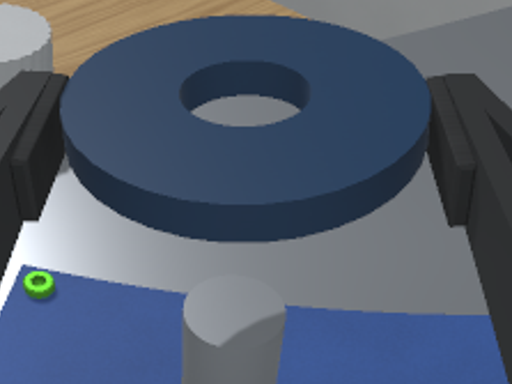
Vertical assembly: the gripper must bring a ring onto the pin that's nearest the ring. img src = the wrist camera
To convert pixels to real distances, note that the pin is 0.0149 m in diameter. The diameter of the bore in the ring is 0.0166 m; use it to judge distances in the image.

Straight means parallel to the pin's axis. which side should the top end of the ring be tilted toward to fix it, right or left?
right

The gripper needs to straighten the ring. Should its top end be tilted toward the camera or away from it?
toward

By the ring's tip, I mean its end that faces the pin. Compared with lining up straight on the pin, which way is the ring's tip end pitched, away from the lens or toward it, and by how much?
Toward the lens, 3°

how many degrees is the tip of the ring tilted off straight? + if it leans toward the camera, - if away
+3°

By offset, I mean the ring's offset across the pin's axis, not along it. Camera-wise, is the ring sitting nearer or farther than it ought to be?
farther

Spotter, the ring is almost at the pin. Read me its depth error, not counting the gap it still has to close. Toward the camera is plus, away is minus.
-4.7 mm

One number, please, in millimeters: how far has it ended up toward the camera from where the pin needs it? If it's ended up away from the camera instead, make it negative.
-4.7 mm
